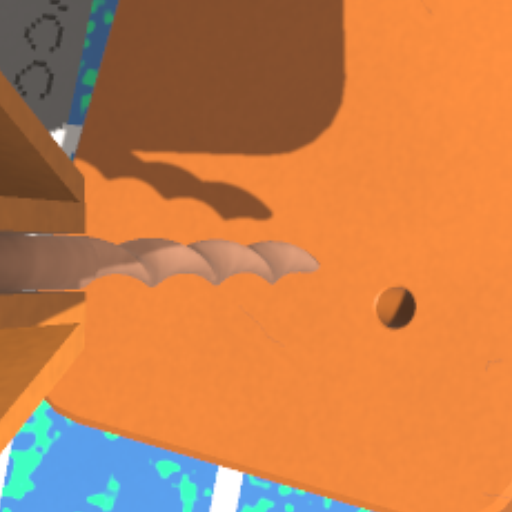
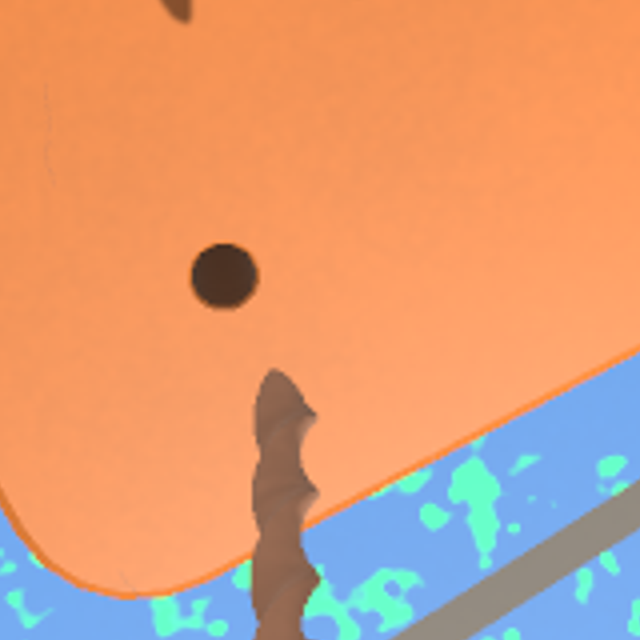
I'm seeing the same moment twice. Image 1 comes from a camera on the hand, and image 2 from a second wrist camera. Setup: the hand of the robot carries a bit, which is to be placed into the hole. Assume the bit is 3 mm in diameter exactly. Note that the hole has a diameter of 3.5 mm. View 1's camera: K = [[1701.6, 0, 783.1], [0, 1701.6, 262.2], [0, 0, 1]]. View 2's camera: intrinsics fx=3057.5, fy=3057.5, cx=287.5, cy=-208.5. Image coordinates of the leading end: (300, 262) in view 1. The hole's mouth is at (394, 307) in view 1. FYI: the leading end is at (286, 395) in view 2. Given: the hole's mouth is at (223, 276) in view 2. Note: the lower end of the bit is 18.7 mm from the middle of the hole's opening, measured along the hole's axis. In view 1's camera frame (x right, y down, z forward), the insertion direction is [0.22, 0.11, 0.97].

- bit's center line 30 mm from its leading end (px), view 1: (45, 262)
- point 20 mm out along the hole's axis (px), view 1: (271, 282)
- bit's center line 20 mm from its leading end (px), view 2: (285, 607)
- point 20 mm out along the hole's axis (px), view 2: (242, 403)
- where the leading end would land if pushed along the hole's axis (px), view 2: (263, 276)
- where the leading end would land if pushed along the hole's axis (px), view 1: (411, 288)
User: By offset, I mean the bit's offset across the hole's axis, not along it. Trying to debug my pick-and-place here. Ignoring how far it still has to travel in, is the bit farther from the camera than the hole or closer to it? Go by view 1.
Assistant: Closer
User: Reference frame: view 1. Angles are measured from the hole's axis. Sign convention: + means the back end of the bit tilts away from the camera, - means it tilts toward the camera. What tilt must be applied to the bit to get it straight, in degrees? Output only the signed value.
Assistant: +3
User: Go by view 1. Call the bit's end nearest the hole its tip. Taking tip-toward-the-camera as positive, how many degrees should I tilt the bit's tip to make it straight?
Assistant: 3 degrees
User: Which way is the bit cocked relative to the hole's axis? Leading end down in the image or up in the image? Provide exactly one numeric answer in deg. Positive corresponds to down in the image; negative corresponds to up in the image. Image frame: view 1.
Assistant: -6
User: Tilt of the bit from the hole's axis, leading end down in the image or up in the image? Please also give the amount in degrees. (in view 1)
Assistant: up, 6°
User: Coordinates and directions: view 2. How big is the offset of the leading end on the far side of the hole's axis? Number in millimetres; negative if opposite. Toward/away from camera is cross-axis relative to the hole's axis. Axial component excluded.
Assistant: 0.4
